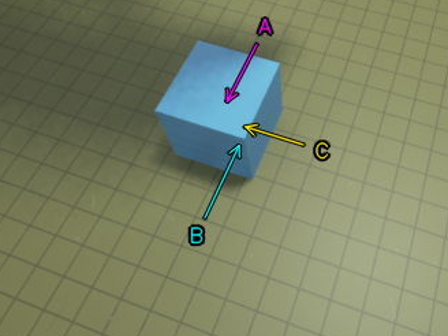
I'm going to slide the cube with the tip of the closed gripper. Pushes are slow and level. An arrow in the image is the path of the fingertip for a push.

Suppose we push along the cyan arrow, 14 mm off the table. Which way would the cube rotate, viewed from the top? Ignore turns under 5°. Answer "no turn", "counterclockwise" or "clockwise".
counterclockwise
